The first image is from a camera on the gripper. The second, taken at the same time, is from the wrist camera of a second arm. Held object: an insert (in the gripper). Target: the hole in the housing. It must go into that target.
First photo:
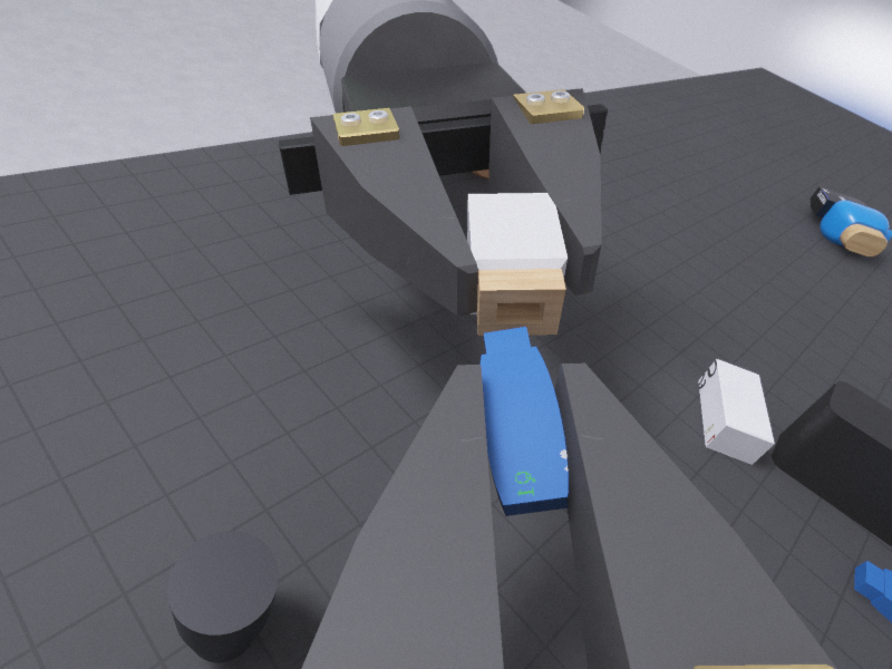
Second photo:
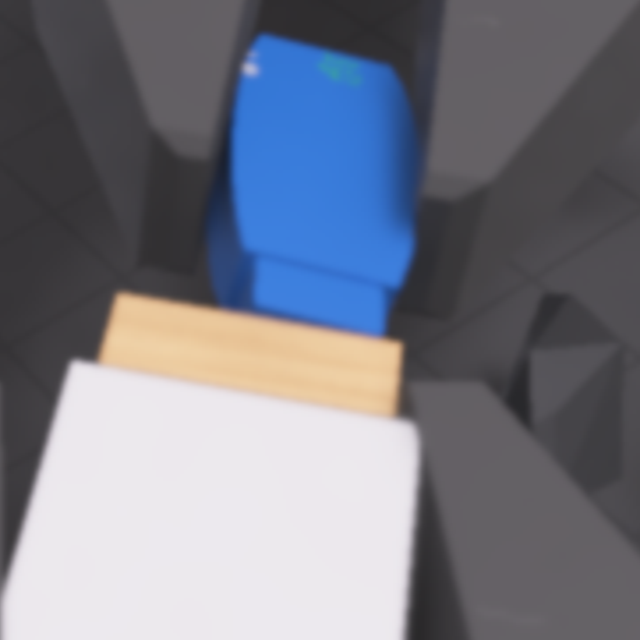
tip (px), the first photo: (505,336)
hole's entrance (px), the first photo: (520,313)
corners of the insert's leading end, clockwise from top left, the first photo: (484,333), (525,326), (526,340), (486,346)
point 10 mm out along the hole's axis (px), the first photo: (524,345)
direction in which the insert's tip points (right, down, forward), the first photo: [-0.08, -0.80, 0.60]
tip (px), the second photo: (307,347)
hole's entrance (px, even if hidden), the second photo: (244,396)
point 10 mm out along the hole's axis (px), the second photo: (261,303)
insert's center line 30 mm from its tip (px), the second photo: (313,132)
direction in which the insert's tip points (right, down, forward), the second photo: [-0.16, 0.60, -0.79]
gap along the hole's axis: 6.7 mm
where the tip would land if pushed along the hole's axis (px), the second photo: (297,412)
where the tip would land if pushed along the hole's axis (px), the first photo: (503,315)

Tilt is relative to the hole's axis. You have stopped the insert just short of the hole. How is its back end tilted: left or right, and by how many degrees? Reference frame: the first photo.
Right, 3°

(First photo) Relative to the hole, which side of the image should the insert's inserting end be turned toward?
Right

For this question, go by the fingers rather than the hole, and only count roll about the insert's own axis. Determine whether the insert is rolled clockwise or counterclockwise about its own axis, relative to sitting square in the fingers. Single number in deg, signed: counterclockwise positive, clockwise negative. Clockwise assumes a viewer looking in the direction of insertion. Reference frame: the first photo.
8

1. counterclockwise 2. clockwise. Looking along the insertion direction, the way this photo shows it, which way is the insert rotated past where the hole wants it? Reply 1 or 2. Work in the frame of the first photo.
1

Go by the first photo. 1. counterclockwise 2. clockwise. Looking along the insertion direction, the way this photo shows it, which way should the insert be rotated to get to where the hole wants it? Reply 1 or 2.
2

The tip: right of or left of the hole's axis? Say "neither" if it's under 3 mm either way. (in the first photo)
left

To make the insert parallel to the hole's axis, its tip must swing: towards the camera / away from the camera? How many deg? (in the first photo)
away, 6°

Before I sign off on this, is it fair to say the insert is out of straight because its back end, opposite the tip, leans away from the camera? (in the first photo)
Yes
